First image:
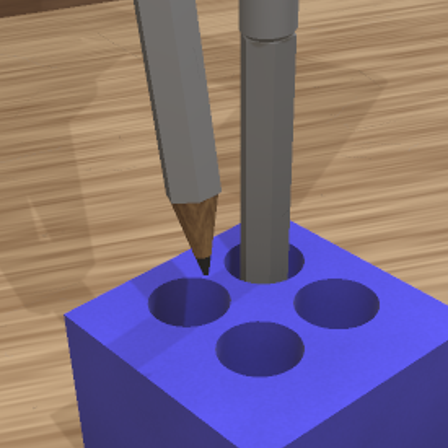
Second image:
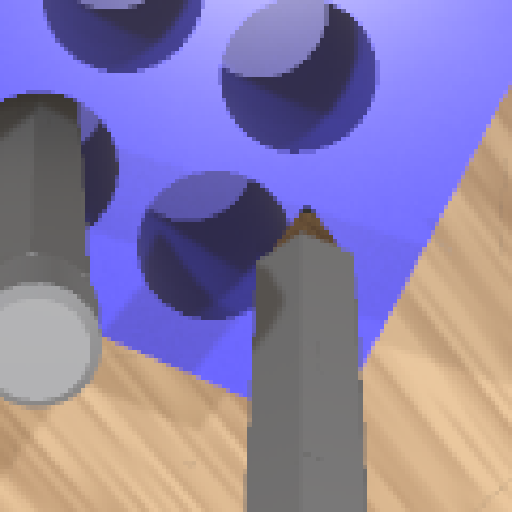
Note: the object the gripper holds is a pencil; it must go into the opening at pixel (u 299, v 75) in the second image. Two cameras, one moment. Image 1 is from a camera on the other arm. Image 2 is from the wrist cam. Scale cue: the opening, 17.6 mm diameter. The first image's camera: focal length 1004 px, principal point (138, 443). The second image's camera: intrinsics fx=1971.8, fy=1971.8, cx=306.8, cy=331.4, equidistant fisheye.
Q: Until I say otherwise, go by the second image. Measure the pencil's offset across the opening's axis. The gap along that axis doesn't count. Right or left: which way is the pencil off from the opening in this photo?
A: It's off to the left.
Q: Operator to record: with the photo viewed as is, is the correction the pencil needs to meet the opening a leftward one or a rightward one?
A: Rightward
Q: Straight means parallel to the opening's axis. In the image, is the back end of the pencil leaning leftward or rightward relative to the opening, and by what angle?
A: Leftward, 7°
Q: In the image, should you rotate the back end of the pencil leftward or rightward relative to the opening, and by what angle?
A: Rightward, 7°
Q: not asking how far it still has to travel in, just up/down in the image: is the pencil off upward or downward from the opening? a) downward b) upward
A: a
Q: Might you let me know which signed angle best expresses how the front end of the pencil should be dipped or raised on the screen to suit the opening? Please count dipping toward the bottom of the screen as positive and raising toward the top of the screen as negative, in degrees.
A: +10°
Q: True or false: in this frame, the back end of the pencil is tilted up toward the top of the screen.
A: False
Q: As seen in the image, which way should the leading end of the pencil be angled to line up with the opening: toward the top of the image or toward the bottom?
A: bottom
